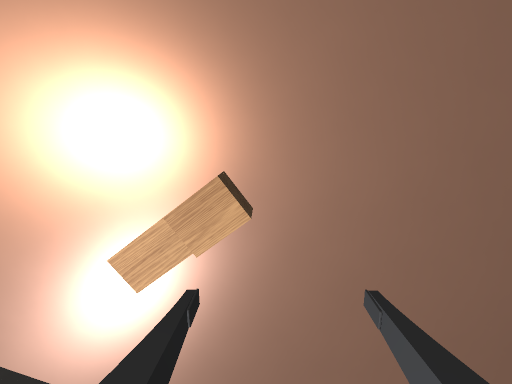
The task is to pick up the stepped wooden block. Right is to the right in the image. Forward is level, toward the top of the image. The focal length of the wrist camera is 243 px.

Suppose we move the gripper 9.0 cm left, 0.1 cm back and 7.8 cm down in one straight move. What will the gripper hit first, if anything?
Nothing

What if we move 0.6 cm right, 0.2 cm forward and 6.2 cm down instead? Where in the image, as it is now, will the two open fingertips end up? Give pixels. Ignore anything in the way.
(223, 250) and (342, 250)

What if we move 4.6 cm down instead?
(213, 261) and (341, 262)

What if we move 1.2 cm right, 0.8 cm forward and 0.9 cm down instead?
(220, 278) and (378, 279)

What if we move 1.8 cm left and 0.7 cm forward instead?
(170, 285) and (335, 286)

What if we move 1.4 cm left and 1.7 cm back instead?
(179, 318) and (339, 320)

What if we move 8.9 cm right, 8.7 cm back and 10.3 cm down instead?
(305, 309) and (400, 310)
